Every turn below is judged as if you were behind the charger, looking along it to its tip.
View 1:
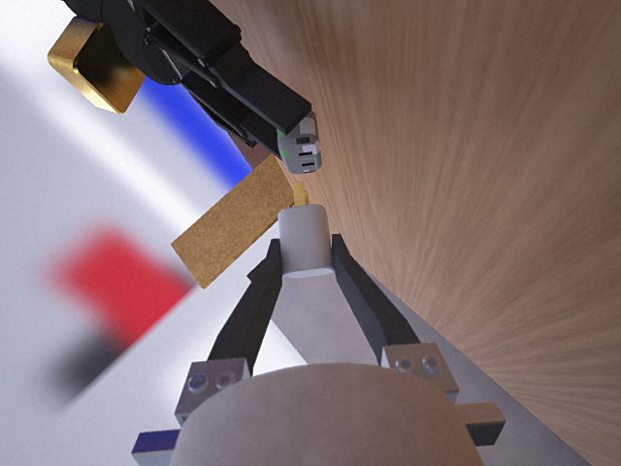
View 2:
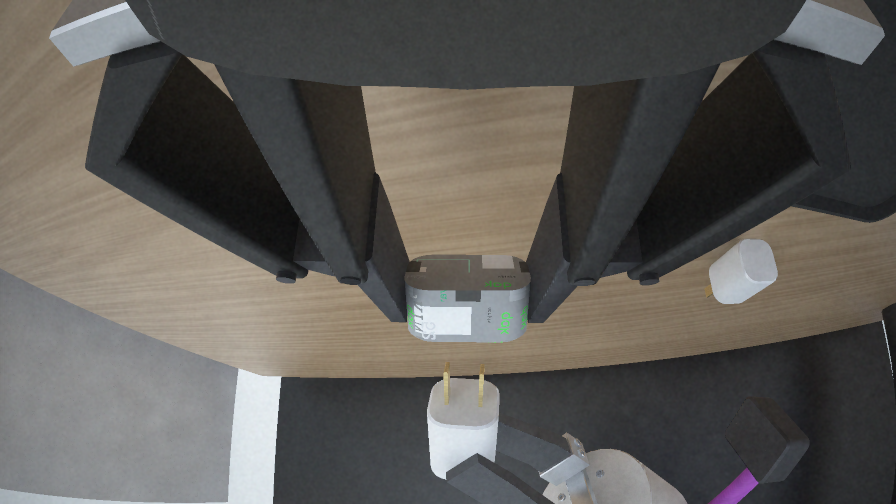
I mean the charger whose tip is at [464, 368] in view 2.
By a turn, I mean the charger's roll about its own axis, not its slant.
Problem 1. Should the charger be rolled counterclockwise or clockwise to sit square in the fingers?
clockwise

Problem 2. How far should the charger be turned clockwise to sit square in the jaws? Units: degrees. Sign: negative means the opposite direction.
9.8
